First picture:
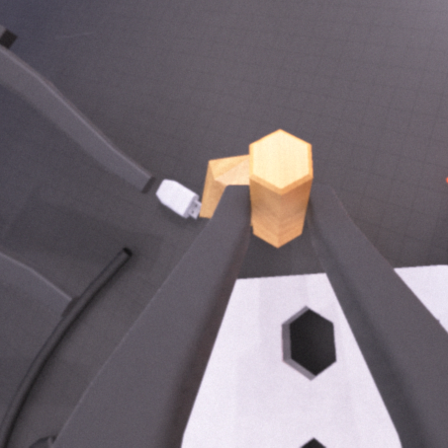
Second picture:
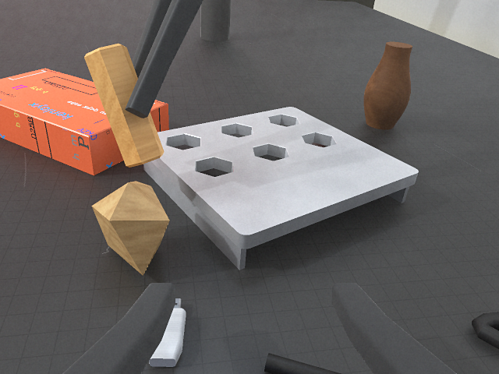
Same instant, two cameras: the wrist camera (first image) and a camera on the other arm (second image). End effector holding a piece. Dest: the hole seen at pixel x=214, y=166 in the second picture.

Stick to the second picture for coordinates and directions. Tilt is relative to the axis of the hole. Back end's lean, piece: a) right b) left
b
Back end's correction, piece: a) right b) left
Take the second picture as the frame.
a
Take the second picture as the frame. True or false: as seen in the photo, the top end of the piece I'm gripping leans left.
True
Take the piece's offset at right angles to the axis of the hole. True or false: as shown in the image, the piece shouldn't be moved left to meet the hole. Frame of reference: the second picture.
True
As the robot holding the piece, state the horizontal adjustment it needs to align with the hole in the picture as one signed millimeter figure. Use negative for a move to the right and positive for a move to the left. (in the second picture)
-34.5 mm
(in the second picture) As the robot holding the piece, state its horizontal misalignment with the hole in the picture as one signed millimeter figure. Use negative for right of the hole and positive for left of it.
+34.5 mm
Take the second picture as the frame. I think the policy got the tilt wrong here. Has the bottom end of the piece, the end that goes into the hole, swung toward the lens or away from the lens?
toward
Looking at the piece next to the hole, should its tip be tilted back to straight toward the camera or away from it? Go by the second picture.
Its tip should be tilted back away from the camera.
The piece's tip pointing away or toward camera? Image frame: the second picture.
toward
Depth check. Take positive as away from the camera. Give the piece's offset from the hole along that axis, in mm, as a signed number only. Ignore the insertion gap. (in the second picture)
-21.7
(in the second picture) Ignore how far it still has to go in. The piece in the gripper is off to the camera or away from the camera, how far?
To the camera, 21.7 mm.
